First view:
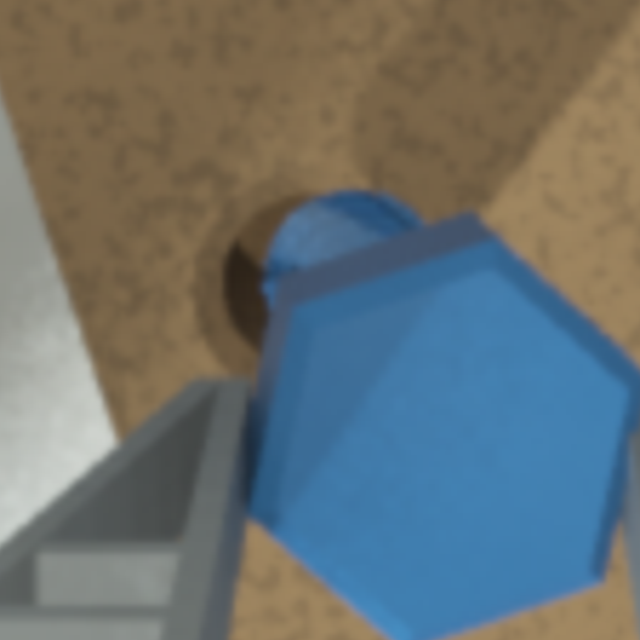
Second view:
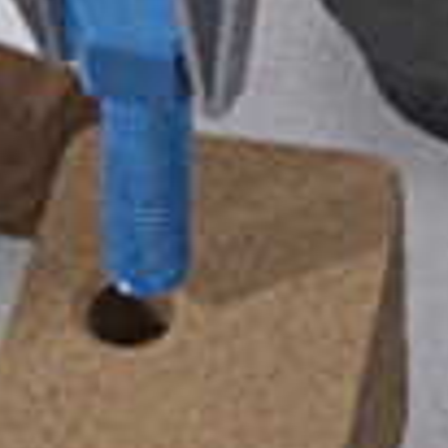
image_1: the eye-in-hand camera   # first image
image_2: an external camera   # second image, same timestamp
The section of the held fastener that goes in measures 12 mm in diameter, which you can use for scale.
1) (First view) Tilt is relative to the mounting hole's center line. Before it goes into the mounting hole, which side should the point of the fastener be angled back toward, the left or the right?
It should be angled back toward the right.
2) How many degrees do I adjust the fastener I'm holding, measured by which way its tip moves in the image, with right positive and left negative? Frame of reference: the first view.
4°
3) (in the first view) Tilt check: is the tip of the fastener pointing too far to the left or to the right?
left
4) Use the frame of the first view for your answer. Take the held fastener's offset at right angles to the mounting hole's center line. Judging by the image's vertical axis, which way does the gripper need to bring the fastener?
Down
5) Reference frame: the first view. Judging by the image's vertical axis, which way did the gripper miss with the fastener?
Up
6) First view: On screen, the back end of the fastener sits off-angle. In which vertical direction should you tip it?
Down
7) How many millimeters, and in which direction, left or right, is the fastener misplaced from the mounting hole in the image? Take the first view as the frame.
2 mm, right
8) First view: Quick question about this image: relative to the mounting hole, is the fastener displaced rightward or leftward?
It's displaced rightward.
